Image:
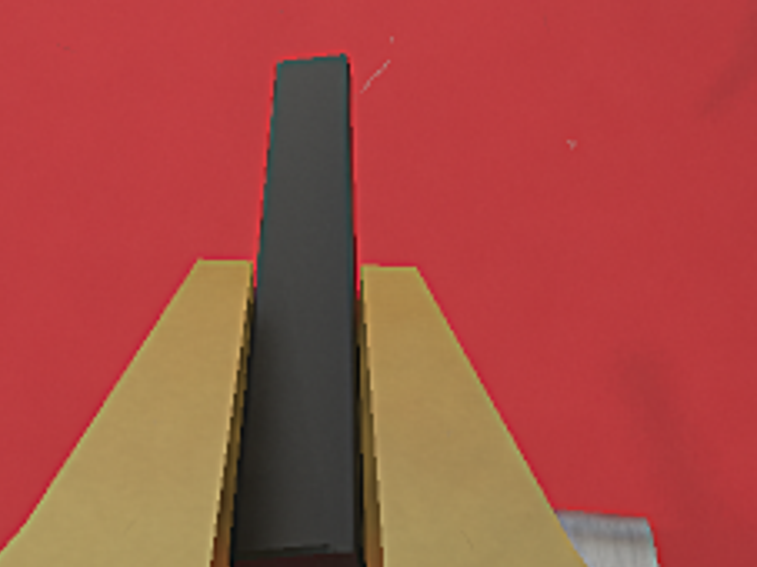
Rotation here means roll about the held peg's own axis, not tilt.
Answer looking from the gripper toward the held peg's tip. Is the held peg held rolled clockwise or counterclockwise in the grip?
Counterclockwise
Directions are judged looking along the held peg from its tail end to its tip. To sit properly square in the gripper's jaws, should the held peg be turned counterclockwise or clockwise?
Clockwise
